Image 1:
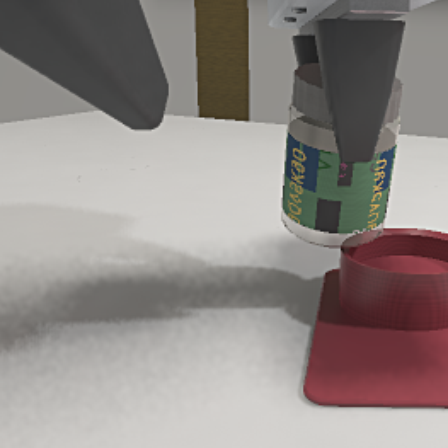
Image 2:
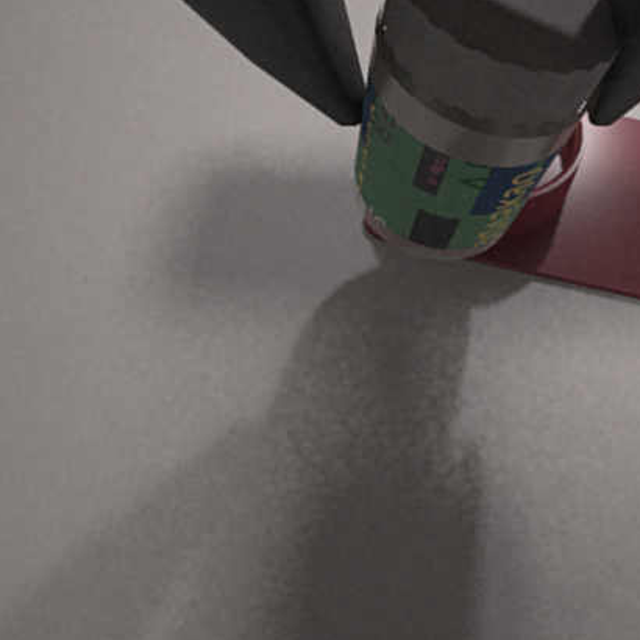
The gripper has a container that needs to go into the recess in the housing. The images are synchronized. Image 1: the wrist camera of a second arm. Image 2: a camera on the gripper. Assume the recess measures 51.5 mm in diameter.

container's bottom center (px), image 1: (332, 223)
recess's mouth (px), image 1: (411, 248)
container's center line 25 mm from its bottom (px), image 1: (338, 169)
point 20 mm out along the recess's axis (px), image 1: (413, 201)
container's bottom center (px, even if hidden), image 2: (435, 189)
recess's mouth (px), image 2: (496, 122)
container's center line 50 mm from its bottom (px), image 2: (491, 46)
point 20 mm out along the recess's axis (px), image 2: (502, 76)
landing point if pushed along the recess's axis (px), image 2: (436, 201)
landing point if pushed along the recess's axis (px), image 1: (332, 238)

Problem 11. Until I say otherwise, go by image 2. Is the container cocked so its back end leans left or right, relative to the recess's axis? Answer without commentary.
right

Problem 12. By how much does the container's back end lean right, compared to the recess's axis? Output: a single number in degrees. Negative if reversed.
+13

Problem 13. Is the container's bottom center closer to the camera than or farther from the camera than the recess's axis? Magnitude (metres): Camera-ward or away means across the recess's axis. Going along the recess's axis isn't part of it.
closer, 0.0306 m

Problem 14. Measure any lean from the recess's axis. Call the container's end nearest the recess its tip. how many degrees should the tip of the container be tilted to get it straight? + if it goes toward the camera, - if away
-3°

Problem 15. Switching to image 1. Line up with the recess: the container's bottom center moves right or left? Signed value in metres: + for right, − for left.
+0.0331

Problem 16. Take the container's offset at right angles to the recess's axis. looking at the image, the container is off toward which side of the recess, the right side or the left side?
the left side
